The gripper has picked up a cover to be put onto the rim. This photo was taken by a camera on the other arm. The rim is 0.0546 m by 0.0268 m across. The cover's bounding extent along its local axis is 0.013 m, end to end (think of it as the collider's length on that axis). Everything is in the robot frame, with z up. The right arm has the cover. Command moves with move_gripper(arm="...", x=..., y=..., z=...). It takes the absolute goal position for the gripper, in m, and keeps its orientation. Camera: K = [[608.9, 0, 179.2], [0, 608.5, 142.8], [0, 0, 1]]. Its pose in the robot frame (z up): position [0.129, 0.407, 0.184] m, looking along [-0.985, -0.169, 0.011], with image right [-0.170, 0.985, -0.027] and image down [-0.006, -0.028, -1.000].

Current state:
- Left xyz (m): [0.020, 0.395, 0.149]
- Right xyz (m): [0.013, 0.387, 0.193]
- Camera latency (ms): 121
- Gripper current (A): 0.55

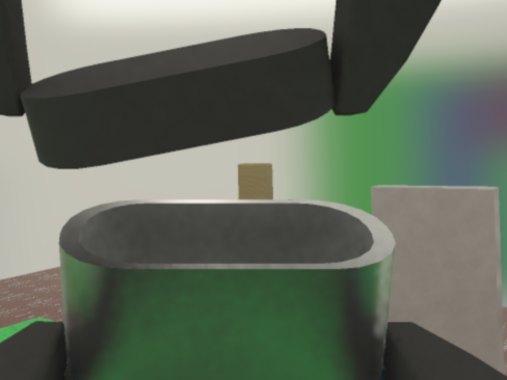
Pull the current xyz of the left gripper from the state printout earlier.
[0.020, 0.395, 0.149]

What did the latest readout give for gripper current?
0.55 A

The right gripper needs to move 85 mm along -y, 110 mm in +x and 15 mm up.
move_gripper(arm="right", x=0.123, y=0.302, z=0.208)

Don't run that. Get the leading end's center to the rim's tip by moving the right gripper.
move_gripper(arm="right", x=0.029, y=0.396, z=0.175)
